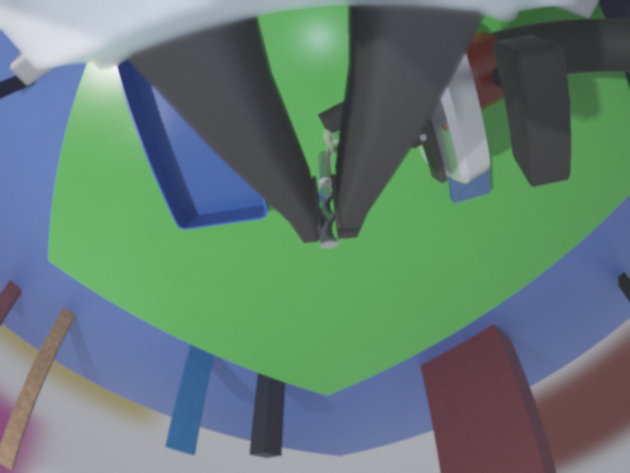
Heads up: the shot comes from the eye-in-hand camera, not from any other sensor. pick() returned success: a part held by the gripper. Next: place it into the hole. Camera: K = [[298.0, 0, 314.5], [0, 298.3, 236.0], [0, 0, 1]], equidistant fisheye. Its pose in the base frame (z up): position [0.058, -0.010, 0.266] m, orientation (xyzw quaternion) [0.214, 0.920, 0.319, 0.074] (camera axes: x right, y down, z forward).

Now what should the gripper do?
Move the part 8.8 mm right and 2.2 mm to the near side. Then push it straight in.
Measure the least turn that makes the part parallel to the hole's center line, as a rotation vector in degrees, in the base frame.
[-2, -2, 0]
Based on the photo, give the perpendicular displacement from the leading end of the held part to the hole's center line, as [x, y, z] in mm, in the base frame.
[-9.1, -0.1, -0.3]
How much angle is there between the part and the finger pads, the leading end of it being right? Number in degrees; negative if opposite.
1.7
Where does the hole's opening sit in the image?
(338, 148)
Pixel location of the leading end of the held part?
(324, 155)
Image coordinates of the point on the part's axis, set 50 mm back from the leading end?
(326, 199)
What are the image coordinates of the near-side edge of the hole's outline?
(337, 142)
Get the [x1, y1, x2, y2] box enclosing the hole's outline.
[332, 142, 344, 154]
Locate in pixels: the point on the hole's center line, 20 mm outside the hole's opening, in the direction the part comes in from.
(342, 162)
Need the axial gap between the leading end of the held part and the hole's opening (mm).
0.2 mm
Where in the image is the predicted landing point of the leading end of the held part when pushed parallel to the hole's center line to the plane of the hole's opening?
(324, 155)
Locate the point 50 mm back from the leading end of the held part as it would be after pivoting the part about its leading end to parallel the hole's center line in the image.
(331, 200)
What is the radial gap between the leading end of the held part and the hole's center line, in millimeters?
9.1 mm
